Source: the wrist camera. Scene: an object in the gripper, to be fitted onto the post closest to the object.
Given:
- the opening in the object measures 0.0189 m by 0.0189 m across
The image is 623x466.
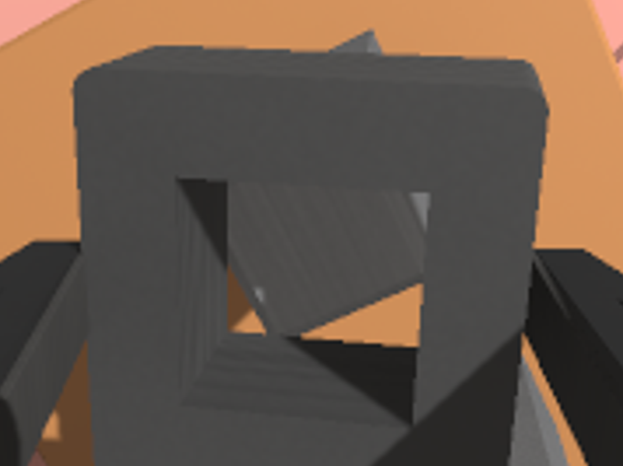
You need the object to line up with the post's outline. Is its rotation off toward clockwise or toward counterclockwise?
It's off toward clockwise.

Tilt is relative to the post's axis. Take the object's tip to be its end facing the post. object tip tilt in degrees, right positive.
5

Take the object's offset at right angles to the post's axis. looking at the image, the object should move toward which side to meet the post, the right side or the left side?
the left side

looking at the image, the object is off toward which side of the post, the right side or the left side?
the right side

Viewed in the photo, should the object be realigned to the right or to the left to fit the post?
Left

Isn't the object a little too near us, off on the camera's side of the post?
Yes

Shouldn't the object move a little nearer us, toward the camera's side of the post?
No

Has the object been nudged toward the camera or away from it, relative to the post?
Toward it
